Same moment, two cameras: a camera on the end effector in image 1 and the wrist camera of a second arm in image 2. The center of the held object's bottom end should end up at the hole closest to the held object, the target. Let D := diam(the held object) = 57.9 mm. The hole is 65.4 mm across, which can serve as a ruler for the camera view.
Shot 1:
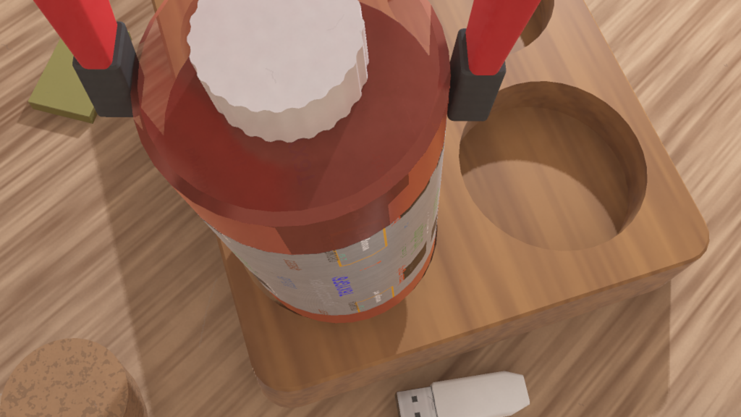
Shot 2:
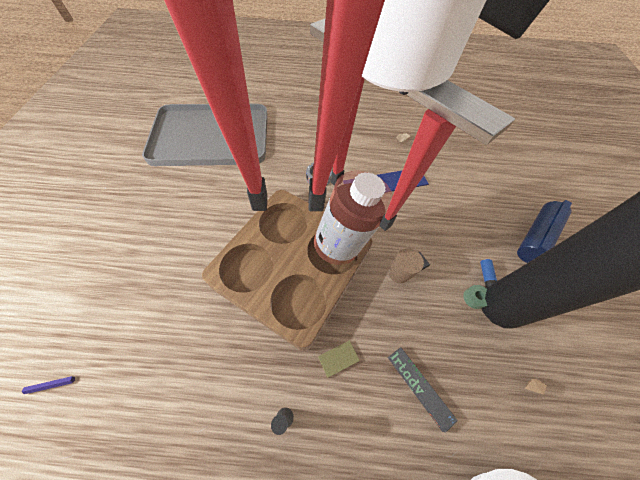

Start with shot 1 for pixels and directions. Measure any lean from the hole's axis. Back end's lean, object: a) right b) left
b
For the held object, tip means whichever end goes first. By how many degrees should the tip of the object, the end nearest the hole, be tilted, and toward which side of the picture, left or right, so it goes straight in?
7° to the left
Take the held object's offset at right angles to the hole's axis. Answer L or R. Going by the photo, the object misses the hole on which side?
R
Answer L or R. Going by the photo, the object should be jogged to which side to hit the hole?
L
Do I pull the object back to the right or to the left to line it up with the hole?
left
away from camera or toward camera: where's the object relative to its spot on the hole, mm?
toward camera, 5.9 mm
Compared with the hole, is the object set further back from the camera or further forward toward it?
Further forward
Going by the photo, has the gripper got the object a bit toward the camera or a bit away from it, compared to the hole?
A bit toward the camera, 5.9 mm.
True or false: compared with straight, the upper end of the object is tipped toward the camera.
True
